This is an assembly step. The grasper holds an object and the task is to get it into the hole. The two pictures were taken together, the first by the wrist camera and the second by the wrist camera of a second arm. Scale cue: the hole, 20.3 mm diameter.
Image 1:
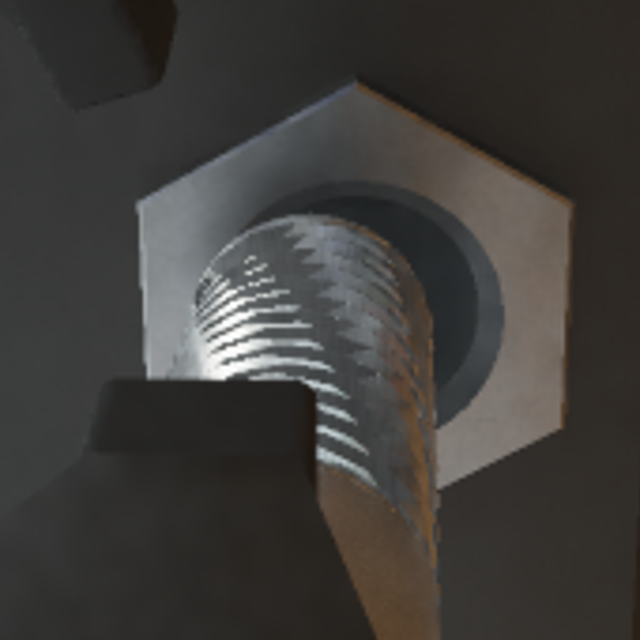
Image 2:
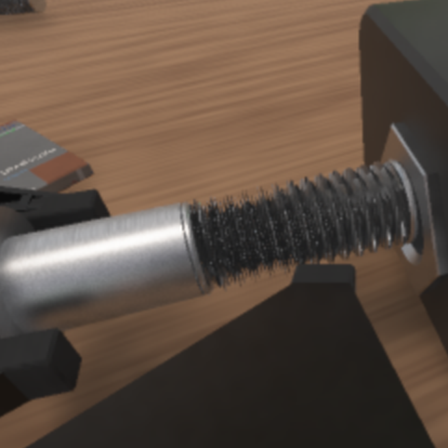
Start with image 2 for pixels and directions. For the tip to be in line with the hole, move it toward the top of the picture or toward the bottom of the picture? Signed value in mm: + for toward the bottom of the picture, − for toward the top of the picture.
2.8
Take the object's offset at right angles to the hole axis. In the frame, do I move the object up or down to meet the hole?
down
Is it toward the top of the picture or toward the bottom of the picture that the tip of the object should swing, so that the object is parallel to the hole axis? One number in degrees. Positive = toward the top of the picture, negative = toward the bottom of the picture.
-1
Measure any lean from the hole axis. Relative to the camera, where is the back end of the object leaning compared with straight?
Toward the camera
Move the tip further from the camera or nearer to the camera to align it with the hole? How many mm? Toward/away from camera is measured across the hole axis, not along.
2.4 mm further
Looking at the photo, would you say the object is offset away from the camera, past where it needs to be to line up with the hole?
No
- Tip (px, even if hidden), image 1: (311, 323)
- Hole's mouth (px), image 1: (356, 320)
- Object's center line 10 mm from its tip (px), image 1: (304, 371)
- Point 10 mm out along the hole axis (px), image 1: (353, 373)
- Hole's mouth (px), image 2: (404, 213)
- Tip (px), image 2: (402, 201)
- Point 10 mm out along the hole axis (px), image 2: (362, 222)
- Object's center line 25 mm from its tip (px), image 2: (292, 226)
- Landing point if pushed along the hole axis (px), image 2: (404, 201)
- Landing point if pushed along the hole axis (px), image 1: (311, 320)
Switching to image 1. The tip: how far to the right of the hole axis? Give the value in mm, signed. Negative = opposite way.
-3.7
